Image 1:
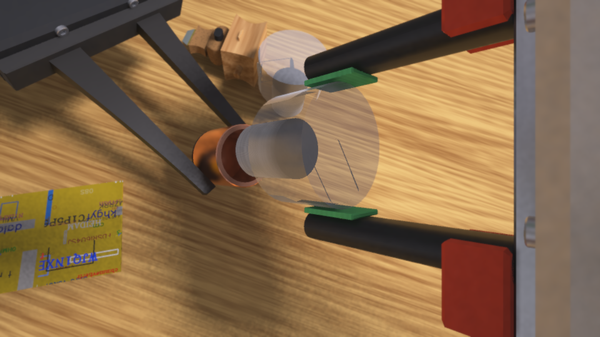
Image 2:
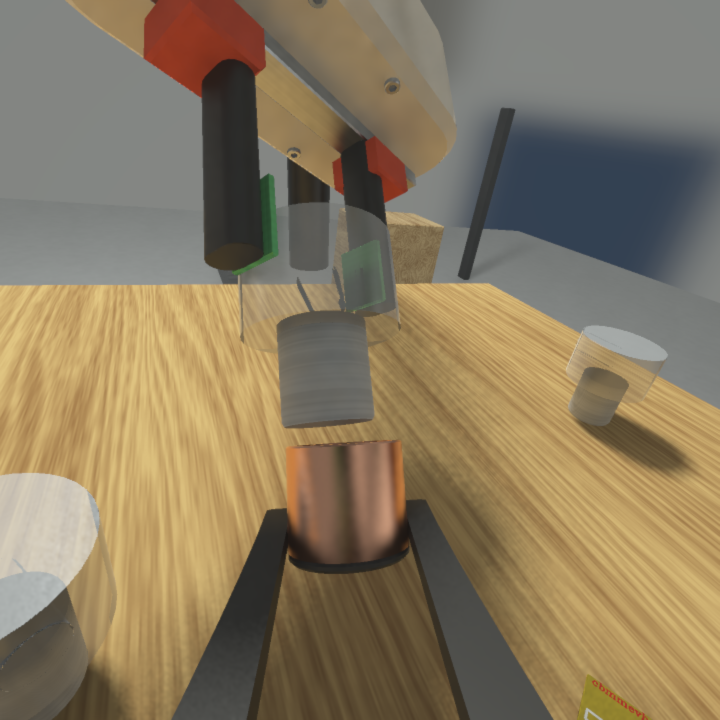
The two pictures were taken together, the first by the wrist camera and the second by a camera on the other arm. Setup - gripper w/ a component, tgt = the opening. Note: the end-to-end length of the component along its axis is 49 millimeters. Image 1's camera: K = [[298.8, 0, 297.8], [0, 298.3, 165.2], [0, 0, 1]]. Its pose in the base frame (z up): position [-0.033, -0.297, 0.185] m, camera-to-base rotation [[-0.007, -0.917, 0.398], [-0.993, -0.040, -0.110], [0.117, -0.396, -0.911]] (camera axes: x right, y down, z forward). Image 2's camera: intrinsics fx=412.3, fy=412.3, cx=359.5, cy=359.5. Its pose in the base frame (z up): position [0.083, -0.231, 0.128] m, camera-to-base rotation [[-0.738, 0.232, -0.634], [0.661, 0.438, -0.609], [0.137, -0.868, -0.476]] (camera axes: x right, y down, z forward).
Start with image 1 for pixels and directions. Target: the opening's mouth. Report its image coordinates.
(245, 155)
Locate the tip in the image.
(257, 151)
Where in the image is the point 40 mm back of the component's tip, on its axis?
(325, 147)
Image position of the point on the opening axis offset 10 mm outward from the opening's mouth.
(258, 155)
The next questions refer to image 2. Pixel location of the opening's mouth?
(343, 443)
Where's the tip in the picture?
(328, 423)
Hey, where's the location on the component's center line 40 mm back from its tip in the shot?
(317, 277)
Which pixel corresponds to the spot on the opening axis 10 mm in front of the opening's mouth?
(341, 403)
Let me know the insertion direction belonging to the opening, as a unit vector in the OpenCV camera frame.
[0.06, 0.98, -0.18]
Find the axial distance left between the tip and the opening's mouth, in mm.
5 mm
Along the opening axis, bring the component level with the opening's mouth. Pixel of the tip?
(329, 443)
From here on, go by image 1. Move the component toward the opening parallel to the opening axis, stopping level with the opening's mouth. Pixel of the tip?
(251, 151)
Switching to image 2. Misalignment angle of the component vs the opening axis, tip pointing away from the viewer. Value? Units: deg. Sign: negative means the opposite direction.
-2
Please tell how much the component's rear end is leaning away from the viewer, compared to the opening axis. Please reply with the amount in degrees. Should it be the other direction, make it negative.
2
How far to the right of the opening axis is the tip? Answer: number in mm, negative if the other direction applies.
-4
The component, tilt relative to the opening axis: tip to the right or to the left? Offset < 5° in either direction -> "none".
none
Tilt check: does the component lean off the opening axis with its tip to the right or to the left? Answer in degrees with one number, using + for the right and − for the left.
2
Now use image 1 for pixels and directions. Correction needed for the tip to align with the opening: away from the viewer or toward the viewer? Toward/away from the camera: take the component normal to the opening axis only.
Toward
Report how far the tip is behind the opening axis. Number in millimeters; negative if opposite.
3
